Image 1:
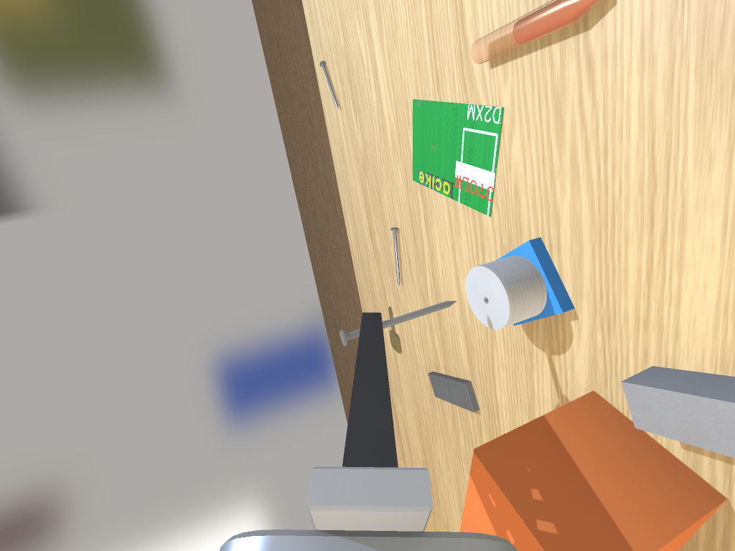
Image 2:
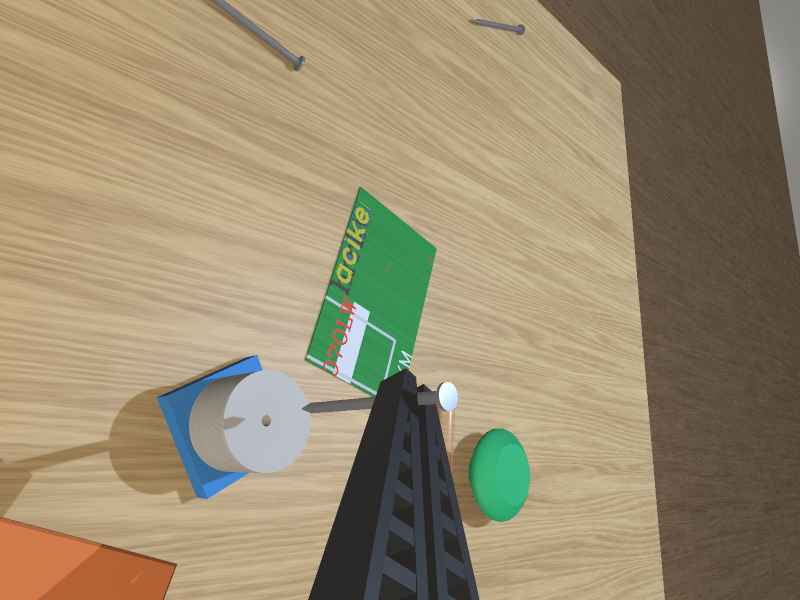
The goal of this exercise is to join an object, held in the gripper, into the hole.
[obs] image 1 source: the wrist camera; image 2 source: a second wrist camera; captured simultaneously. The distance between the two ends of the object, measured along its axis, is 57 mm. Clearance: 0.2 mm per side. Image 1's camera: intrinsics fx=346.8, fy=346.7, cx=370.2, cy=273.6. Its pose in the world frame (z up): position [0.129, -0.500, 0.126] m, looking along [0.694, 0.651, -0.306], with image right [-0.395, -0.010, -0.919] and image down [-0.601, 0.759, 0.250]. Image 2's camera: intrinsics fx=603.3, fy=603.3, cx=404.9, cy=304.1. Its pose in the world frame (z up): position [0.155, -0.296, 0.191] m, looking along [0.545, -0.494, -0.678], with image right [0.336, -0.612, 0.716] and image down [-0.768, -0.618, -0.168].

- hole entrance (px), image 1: (486,300)
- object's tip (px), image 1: (456,301)
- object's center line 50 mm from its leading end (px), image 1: (357,333)
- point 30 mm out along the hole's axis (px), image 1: (431,318)
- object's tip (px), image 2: (302,408)
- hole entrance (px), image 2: (266,420)
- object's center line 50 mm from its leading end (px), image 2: (427,398)
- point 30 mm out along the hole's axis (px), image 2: (327,416)
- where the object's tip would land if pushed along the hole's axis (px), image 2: (274,411)
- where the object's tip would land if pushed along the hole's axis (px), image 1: (481,293)
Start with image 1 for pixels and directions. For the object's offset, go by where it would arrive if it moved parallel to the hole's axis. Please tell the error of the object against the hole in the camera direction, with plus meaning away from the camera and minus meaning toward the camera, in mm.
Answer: +1.6 mm
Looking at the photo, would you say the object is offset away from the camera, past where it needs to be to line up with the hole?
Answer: Yes
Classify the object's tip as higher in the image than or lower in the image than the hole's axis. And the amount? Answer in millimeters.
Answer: higher, 3.9 mm
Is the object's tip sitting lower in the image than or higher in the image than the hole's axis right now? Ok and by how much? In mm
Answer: higher, 3.9 mm
